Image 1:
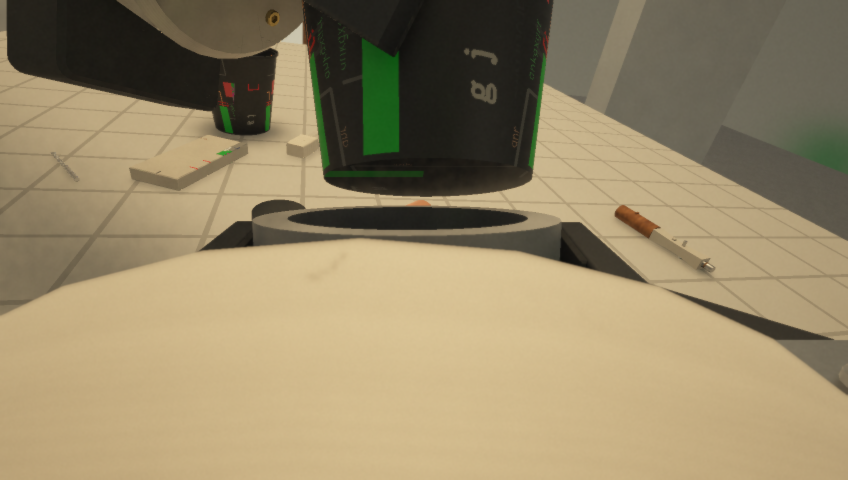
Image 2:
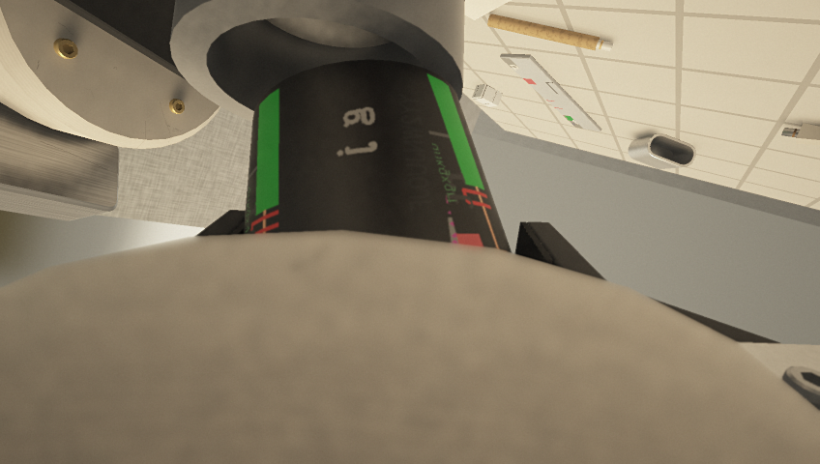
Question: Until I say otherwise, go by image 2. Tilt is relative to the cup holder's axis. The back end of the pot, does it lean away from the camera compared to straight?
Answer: No

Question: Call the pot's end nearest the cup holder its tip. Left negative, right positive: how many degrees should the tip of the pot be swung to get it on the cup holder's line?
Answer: 10°

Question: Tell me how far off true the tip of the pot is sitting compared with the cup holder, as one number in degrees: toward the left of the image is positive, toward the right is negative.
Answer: 10°

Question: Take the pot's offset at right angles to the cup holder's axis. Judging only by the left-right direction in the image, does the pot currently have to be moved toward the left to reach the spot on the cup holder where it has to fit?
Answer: Yes

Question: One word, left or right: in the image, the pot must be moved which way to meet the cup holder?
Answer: left

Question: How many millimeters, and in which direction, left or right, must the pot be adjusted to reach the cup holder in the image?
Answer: 8.4 mm, left
